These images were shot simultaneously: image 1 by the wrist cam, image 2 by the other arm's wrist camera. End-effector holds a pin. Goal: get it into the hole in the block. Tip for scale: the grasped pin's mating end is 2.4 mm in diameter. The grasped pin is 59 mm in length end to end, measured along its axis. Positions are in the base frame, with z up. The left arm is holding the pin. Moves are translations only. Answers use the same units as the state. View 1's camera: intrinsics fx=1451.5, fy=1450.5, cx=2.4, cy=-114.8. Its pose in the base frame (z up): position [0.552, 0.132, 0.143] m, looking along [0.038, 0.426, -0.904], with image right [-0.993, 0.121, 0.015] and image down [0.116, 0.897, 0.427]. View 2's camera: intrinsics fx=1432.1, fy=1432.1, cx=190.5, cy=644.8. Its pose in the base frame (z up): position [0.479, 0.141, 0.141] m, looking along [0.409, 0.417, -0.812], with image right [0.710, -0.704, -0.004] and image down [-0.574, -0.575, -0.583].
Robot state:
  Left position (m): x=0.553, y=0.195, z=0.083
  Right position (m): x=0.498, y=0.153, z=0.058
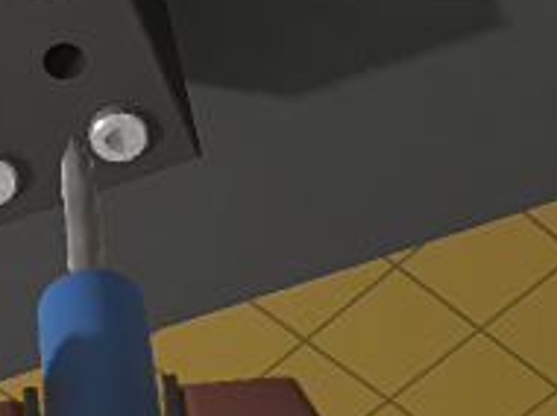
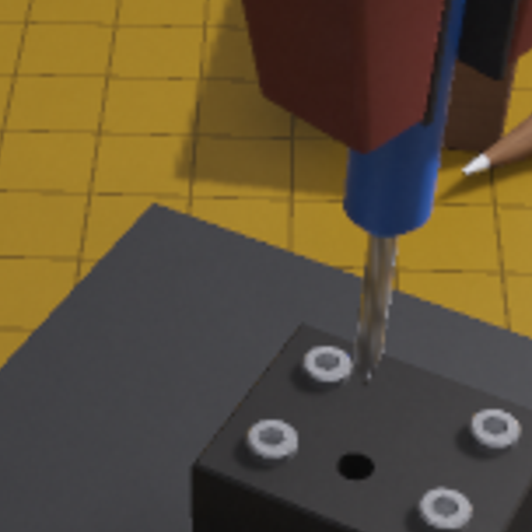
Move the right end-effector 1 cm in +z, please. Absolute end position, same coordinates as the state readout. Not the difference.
x=0.498, y=0.153, z=0.068
